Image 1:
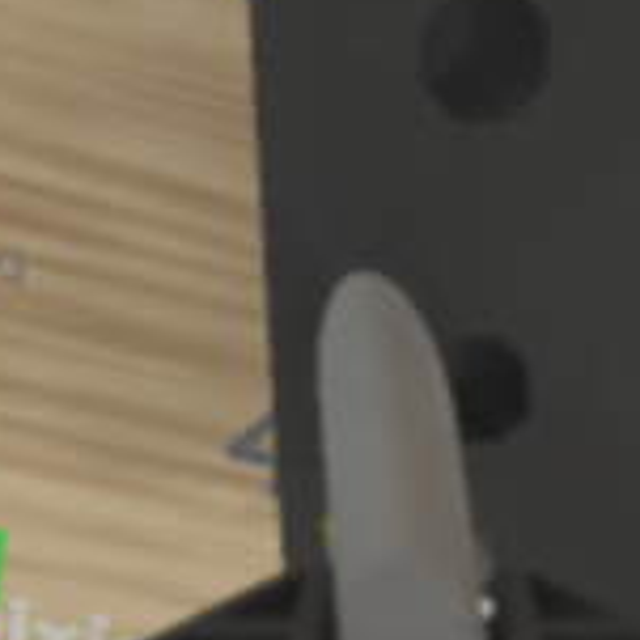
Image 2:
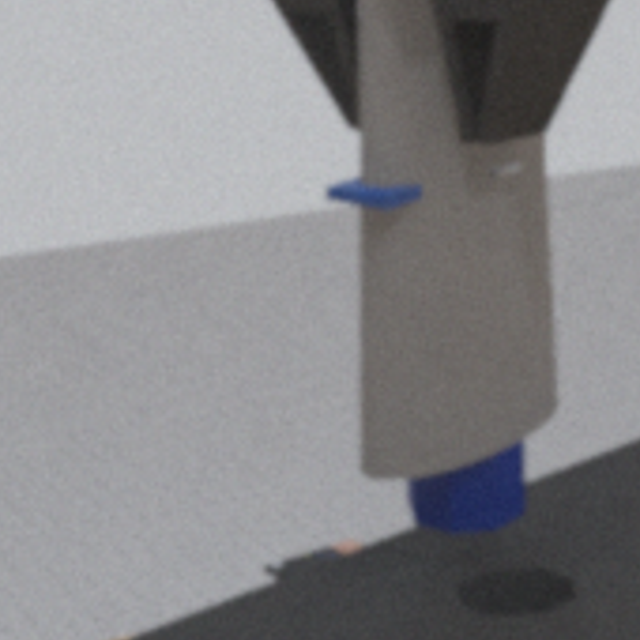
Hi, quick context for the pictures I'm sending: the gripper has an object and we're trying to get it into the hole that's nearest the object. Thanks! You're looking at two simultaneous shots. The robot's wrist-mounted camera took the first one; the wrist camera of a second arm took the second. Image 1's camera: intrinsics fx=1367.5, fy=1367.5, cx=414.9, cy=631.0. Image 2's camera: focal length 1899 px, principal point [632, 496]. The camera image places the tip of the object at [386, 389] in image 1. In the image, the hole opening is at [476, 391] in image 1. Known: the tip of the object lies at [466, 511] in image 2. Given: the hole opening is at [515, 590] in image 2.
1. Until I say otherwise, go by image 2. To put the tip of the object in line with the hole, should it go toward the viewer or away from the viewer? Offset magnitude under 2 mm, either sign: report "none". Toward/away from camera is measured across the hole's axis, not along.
Toward
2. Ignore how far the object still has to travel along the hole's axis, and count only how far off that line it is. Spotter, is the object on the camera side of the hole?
No
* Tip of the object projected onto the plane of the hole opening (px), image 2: [469, 560]
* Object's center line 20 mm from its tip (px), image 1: [395, 473]
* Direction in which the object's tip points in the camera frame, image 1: [-0.06, -0.54, 0.84]
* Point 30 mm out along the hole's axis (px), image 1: [496, 520]
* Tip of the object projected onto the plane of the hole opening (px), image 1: [385, 368]
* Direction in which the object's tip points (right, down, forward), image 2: [-0.01, 0.93, 0.37]
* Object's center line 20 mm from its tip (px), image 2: [461, 335]
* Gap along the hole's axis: 6 mm
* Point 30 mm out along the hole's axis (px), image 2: [502, 315]
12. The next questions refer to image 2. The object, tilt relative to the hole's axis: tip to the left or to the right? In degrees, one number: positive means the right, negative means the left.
-2
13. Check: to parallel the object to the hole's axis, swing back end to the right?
No
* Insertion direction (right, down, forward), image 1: [-0.02, -0.54, 0.84]
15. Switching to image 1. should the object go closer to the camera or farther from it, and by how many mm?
farther from the camera, 4 mm
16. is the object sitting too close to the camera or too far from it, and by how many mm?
too close to the camera, 4 mm
